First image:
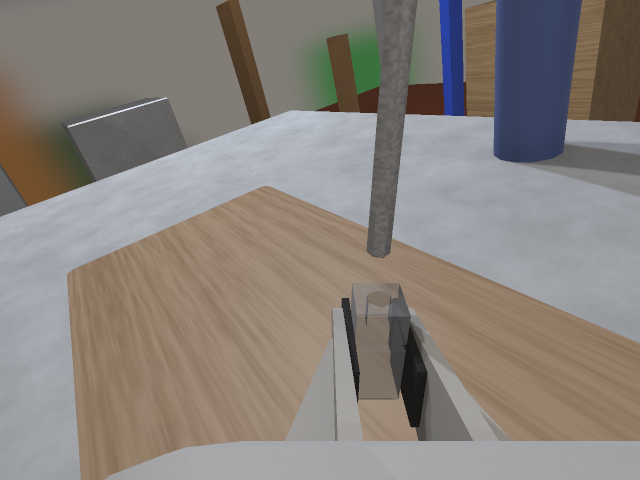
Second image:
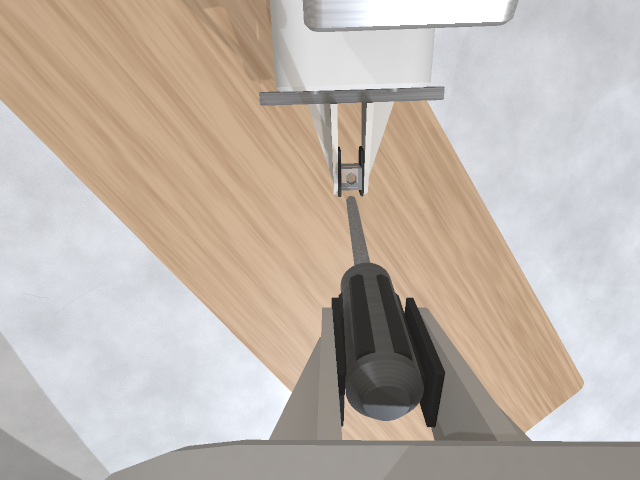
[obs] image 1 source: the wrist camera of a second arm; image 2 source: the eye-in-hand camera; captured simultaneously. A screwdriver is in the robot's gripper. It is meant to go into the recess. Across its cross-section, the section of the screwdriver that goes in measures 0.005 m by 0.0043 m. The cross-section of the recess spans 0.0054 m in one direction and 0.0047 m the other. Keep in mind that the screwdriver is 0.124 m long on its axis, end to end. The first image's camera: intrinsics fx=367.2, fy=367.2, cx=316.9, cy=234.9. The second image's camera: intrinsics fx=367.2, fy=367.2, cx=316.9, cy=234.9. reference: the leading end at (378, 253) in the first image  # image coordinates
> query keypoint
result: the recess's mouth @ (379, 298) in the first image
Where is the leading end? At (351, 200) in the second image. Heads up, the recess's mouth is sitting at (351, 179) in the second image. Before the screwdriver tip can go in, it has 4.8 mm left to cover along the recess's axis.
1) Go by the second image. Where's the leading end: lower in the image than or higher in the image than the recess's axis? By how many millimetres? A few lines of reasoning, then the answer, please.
Leading end at (351, 200), recess at (351, 179)
Gap along the axis ≈ 4.8 mm
Pushed straight in, it lands at (350, 198)
Its miss has a component of 18.6 px toward the bottom of the picture
Scale that way ≈ 2.0 px/mm
Offset = 18.6 / 2.0 = 9.3 mm
=> 9.3 mm lower
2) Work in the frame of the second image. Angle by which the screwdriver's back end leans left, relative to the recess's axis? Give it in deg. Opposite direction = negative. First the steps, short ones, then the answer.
Leading end at (351, 200)
50 mm back along its center line: (357, 239)
If it were straight, that would be at (360, 230)
The difference has a component of 2.4 px left
At about 2.79 px/mm, that's 2.4 / 2.79 = 0.9 mm
Its back end leans asin(0.9 / 50) = 1° that way, so its leading end points right
=> +1
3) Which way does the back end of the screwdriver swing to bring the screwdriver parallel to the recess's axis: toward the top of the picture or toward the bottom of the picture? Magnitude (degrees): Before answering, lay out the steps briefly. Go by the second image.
Leading end at (351, 200)
50 mm back along its center line: (357, 239)
If it were straight, that would be at (360, 230)
The difference has a component of 9.7 px toward the bottom of the picture
At about 2.65 px/mm, that's 9.7 / 2.65 = 3.7 mm
Its back end leans asin(3.7 / 50) = 4° that way, so its leading end points toward the top of the picture
=> 4° up
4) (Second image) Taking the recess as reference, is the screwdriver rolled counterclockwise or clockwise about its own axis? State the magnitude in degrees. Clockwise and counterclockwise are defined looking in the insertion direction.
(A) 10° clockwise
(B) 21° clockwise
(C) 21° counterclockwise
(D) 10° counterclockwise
C
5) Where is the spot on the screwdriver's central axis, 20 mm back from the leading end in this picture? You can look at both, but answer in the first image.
(386, 159)
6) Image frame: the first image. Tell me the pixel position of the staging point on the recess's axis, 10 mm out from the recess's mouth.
(383, 254)
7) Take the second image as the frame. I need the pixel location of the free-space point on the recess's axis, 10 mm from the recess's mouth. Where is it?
(353, 183)
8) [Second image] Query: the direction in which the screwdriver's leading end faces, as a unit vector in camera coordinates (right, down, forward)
[0.04, -0.37, 0.93]
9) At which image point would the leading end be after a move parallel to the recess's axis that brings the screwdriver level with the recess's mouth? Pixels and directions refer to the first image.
(376, 272)
